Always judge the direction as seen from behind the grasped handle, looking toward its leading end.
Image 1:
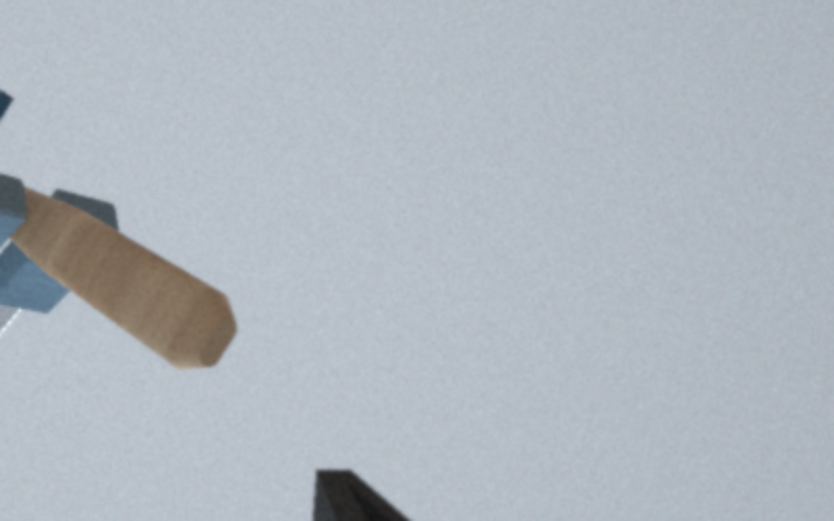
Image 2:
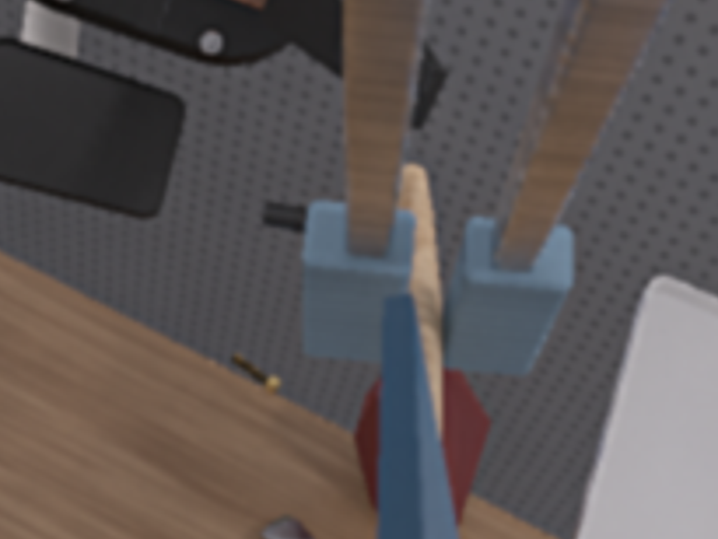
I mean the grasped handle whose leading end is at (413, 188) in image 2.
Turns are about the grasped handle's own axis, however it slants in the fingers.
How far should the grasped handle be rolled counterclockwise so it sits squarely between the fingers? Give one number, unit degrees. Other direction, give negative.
-16
